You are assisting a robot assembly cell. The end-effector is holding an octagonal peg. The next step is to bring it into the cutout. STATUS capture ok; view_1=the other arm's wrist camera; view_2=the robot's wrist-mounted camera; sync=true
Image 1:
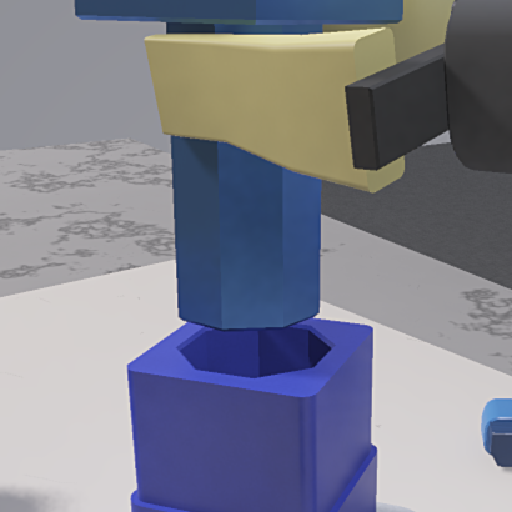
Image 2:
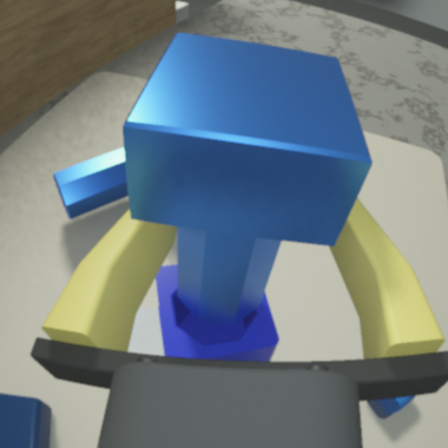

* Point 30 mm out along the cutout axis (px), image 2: [215, 271]
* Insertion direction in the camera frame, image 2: [-0.10, 0.73, 0.67]
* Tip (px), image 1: [247, 310]
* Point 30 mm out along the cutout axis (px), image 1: [252, 239]
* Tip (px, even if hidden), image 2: [219, 288]
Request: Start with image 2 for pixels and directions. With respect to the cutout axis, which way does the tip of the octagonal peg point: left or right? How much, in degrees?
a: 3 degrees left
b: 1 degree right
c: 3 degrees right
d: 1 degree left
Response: a
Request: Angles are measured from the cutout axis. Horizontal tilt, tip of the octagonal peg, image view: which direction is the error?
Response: Left
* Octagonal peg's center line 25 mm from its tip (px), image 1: [246, 219]
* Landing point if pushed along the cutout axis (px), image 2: [219, 297]
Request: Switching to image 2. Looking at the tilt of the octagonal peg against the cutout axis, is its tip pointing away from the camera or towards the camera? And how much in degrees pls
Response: 1 degree towards
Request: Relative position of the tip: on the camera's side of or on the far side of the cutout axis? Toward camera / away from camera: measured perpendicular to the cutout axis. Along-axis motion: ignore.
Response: Far side
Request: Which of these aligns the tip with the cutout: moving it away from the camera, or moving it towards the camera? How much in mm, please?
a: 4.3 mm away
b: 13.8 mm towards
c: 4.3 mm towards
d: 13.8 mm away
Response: c
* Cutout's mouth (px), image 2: [214, 305]
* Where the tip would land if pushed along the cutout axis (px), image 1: [248, 340]
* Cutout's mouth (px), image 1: [256, 346]
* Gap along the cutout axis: 8.7 mm
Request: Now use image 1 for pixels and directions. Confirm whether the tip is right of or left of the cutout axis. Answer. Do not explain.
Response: Left
